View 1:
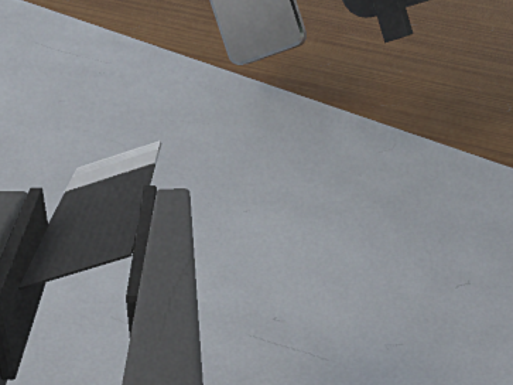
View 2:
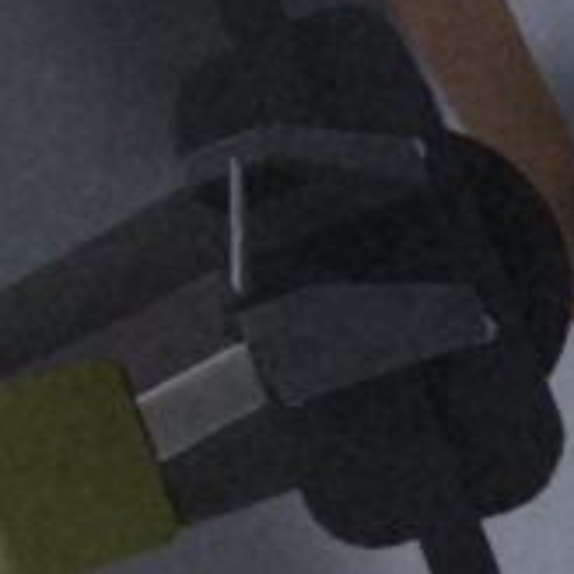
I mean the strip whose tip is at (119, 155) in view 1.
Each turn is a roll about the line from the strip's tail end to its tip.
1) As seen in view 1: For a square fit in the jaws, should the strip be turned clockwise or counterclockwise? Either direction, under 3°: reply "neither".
clockwise

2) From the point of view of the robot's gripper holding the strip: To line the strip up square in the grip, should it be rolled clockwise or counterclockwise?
clockwise

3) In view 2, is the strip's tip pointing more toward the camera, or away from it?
toward

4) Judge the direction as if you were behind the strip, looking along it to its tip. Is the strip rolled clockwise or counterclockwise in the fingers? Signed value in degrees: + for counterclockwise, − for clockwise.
18
